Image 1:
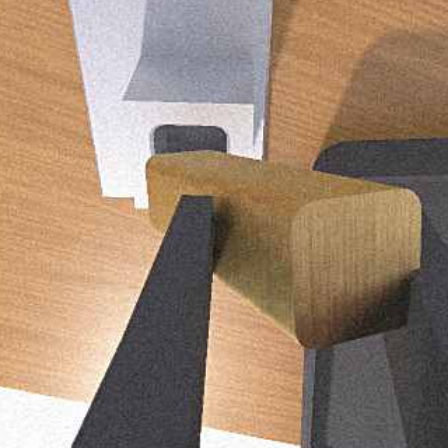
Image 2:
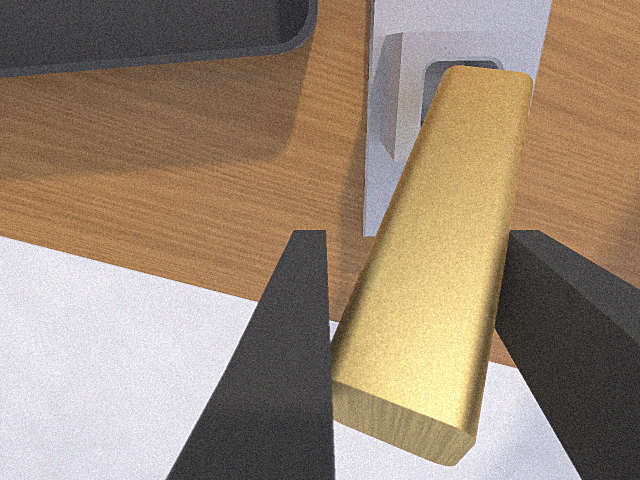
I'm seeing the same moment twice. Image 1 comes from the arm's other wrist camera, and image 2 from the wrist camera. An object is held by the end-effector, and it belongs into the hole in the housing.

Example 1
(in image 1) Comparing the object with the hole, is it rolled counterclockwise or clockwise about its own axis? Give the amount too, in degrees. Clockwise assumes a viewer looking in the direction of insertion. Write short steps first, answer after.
Across its leading end, its midline runs from (182, 152) to (188, 228)
Matched to the hole, that would run from (182, 152) to (189, 228)
So it's rolled about 1° clockwise
Answer: clockwise, 1 degree

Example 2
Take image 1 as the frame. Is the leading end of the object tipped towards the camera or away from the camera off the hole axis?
away
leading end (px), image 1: (185, 191)
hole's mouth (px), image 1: (190, 159)
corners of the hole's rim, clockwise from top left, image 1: (151, 126), (226, 128), (226, 190), (157, 188)
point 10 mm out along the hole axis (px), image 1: (187, 178)
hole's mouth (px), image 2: (459, 100)
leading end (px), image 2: (479, 107)
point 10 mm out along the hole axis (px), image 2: (471, 104)
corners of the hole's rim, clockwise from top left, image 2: (427, 61), (502, 60), (489, 136), (419, 137)
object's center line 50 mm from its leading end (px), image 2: (435, 259)
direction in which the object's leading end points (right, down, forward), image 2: [0.39, -0.74, 0.56]
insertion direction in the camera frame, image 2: [0.00, -0.44, 0.90]
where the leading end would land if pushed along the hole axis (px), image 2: (459, 100)
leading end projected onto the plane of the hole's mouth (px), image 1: (190, 159)
